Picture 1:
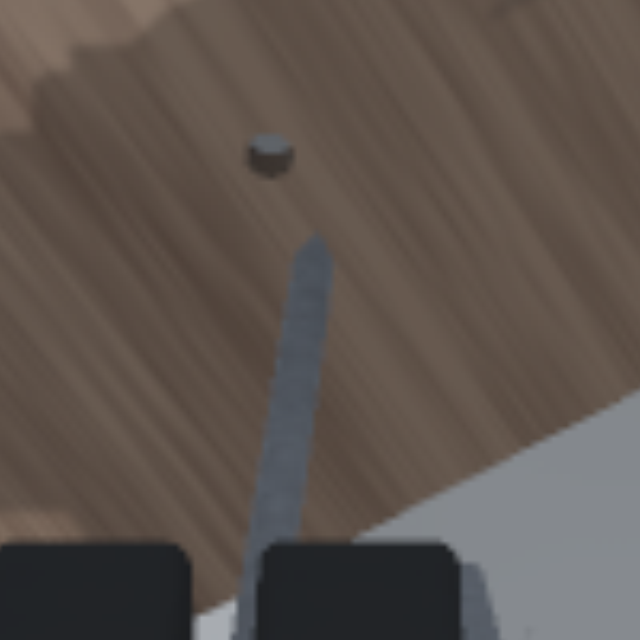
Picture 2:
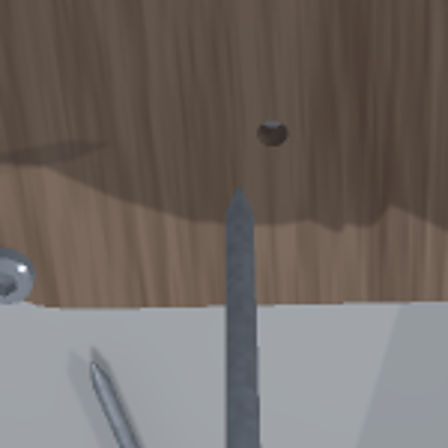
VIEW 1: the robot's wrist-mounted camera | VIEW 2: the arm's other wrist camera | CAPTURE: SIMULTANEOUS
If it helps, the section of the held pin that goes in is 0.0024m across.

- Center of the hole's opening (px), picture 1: (269, 155)
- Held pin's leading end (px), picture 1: (317, 235)
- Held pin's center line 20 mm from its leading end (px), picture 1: (291, 416)
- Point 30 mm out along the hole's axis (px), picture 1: (248, 410)
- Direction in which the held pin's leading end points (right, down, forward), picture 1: [0.05, -0.58, 0.81]
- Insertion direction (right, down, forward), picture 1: [0.00, -0.58, 0.81]
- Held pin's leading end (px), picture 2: (239, 188)
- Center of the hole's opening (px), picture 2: (272, 133)
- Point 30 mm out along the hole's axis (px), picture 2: (269, 364)
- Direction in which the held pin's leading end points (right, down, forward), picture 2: [-0.01, -0.47, 0.88]
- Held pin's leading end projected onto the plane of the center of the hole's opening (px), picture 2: (242, 120)
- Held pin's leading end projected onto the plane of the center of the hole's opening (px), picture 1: (321, 154)
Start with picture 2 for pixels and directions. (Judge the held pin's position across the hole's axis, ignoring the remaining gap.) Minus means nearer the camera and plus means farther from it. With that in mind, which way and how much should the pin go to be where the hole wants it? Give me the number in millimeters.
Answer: +1 mm
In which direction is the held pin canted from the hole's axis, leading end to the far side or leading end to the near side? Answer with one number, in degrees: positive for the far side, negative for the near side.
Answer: -1.3
